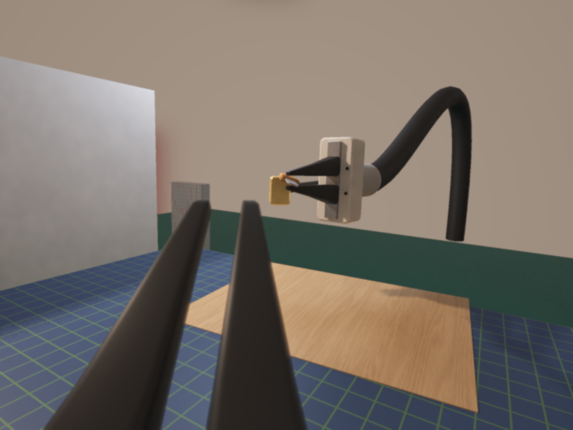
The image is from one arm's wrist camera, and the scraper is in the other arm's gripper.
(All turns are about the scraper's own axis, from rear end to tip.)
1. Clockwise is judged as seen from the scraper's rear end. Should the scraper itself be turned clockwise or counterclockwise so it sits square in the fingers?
Clockwise

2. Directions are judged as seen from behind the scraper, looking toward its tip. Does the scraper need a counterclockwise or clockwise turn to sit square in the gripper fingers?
Clockwise

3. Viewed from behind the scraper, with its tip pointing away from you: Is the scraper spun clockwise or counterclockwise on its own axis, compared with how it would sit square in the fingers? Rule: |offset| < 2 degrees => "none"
Counterclockwise

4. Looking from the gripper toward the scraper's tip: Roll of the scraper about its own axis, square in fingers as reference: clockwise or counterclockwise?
Counterclockwise
